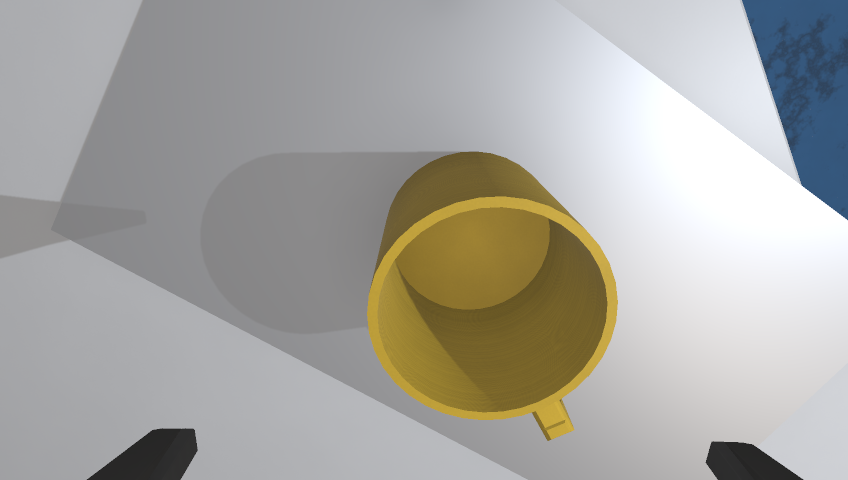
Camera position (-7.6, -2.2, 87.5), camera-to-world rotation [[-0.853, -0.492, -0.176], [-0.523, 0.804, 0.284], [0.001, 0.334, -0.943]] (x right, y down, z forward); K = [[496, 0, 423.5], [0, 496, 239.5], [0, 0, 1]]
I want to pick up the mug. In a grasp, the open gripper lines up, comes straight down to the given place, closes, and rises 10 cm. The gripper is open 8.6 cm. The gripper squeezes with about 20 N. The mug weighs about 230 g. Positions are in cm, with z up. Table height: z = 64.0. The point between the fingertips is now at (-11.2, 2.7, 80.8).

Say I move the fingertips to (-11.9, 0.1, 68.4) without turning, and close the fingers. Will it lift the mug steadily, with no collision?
No.

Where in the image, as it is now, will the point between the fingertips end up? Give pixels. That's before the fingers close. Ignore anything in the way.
(485, 176)

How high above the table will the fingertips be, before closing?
4.4 cm
